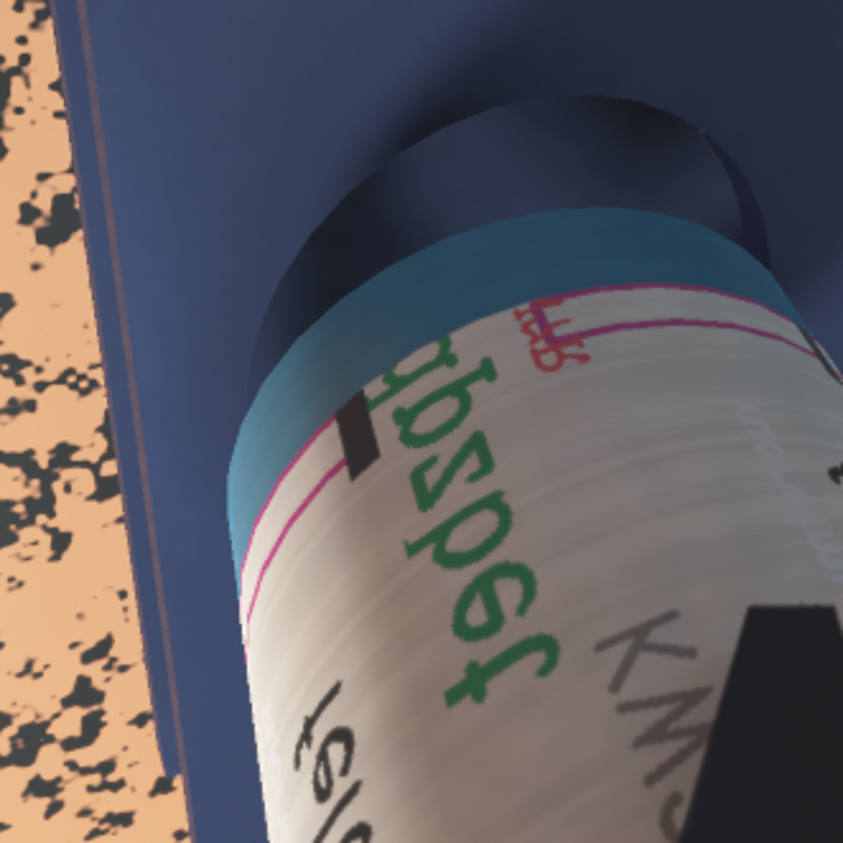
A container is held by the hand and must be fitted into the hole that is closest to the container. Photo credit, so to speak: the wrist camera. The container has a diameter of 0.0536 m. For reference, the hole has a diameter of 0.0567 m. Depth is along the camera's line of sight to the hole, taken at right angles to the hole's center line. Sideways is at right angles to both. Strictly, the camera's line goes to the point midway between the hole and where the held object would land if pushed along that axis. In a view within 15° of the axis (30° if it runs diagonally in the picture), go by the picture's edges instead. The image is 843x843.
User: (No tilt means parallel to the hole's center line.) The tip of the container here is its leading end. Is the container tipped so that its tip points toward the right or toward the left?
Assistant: Its tip points toward the right.

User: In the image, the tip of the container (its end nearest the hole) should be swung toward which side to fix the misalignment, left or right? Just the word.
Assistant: left

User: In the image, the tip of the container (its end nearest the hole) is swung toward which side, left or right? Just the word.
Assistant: right

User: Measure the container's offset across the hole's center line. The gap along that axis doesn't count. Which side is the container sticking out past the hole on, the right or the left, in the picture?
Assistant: left

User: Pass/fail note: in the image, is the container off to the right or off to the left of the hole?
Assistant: Off to the left

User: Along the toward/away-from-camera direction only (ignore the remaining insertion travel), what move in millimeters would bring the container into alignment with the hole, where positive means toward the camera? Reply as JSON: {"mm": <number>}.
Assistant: {"mm": -2.7}

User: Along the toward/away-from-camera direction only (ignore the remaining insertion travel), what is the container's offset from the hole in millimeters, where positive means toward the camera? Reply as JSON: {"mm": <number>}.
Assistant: {"mm": 2.7}

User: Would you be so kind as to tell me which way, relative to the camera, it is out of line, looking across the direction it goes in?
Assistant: Toward the camera
